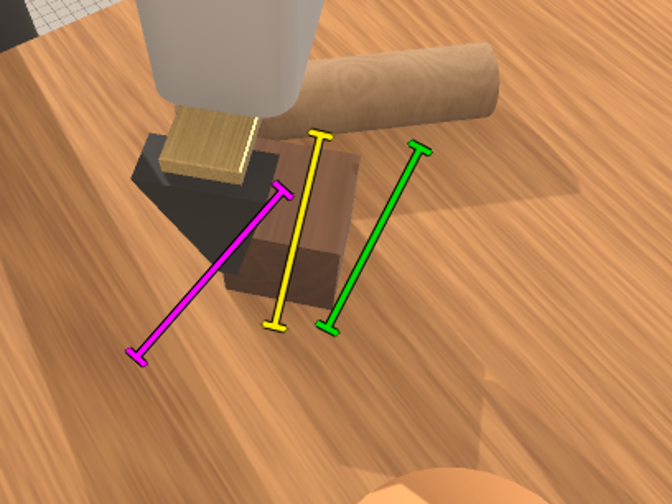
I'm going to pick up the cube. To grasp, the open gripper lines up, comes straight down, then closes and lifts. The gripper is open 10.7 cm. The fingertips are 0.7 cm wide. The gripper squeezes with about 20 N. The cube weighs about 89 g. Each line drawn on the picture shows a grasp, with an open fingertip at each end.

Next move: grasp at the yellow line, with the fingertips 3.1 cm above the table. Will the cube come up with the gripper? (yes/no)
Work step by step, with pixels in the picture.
Open fingertips: (274, 326) and (320, 134)
Way in: clear.
The fingers overlap it by 2.2 cm from their tips.
Width at the pads: 5.2 cm
Once gripped, the pads press on it head-on.
Weight: about 89 g
Center of mass: (290, 224), 0.5 cm horizontally from the middle of where it's gripped
The pads can hold that.
Answer: yes
